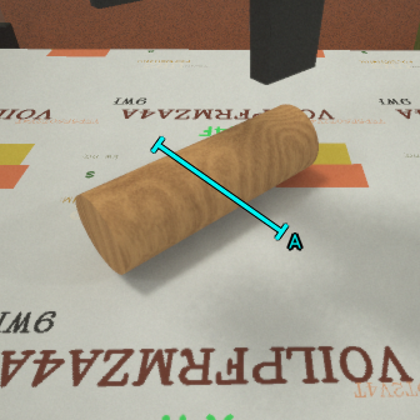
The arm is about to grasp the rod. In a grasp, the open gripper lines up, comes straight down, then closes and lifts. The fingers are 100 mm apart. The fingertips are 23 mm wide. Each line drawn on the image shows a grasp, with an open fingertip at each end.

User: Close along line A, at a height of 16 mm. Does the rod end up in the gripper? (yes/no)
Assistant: yes
